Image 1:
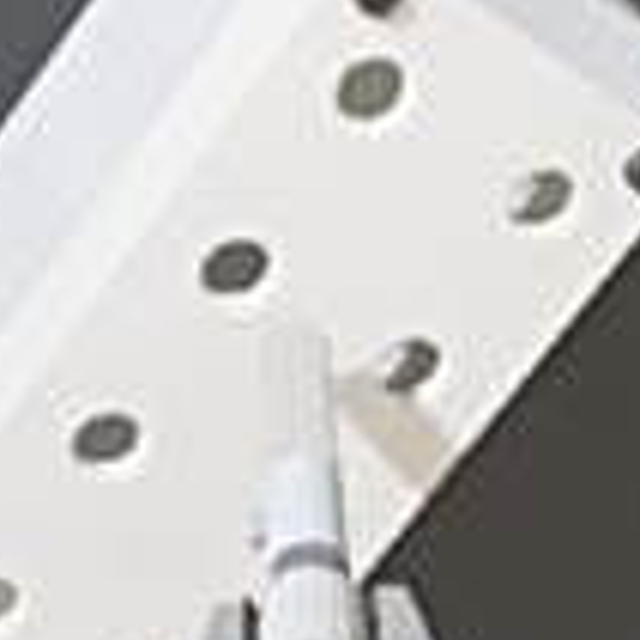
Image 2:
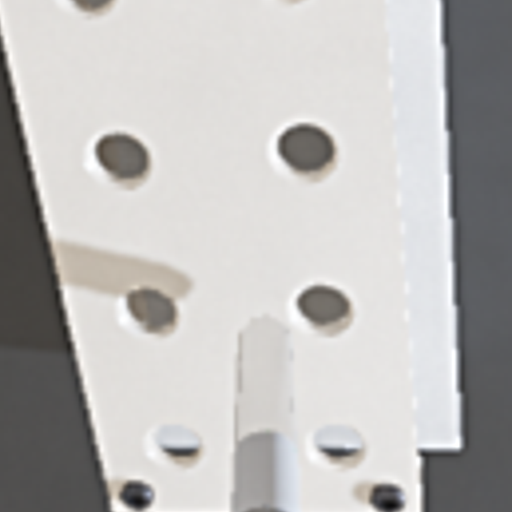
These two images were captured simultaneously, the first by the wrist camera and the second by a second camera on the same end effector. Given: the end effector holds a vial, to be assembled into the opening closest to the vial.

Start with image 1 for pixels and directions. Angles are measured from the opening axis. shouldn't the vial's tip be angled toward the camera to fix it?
yes
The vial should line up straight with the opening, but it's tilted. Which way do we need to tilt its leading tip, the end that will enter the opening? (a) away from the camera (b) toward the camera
b
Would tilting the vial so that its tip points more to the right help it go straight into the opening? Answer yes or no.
no
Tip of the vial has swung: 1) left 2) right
2
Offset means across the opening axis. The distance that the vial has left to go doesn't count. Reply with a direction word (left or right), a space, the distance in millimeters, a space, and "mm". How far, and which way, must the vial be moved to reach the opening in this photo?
left 3.8 mm
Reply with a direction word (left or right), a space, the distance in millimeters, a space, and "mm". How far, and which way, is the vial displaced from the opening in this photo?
right 3.8 mm
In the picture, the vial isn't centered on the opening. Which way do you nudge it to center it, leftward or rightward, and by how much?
Leftward, 3.8 mm
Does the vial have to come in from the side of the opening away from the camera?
Yes
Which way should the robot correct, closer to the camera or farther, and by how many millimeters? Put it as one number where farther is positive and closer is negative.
-7.1 mm
